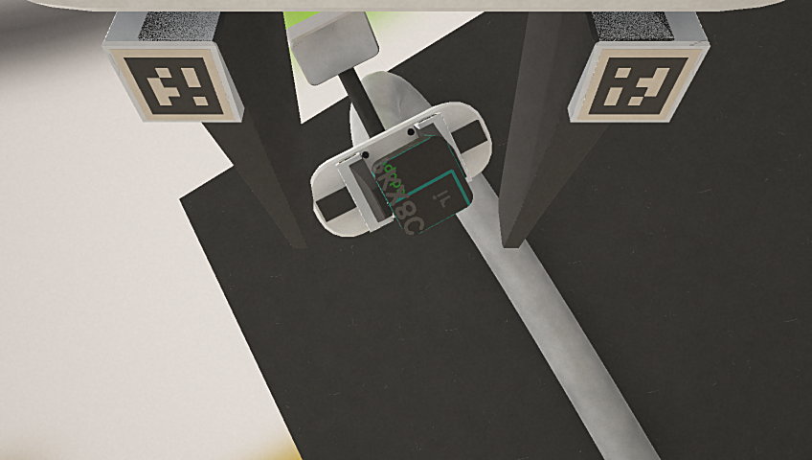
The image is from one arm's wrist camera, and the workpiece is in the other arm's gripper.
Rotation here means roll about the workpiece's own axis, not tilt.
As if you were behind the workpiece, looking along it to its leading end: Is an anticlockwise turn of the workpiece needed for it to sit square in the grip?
yes
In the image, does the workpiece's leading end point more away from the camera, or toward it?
toward
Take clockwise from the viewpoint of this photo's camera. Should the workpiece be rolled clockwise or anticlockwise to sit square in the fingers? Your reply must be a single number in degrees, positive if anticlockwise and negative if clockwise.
-1.7
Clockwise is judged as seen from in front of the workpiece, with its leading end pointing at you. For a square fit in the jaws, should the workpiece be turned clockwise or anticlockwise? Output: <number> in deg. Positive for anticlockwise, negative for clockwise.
-1.7
